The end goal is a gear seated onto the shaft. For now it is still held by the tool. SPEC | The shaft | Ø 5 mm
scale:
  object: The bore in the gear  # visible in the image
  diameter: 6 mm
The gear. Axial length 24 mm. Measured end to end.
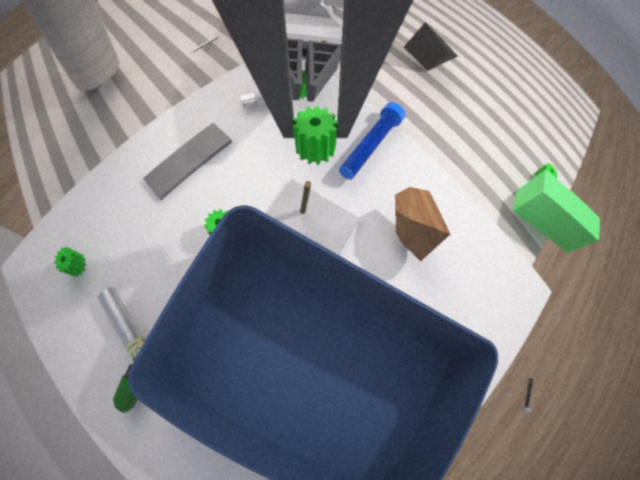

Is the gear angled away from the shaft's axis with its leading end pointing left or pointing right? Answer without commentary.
right
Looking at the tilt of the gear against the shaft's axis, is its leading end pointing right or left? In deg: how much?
7 degrees right
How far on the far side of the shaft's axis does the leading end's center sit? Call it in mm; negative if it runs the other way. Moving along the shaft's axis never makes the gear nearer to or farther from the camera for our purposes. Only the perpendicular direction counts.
0.0
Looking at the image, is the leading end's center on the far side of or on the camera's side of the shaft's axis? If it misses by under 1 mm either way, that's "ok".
ok
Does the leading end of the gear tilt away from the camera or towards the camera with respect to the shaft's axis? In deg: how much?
1 degree towards
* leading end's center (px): (315, 148)
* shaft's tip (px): (308, 183)
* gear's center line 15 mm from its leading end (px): (315, 132)
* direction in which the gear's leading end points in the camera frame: [0.00, 0.33, 0.95]
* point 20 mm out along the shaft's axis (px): (310, 169)
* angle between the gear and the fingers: 0 degrees
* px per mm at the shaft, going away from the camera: 1.3
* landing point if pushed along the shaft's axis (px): (308, 184)
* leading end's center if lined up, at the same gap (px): (314, 148)
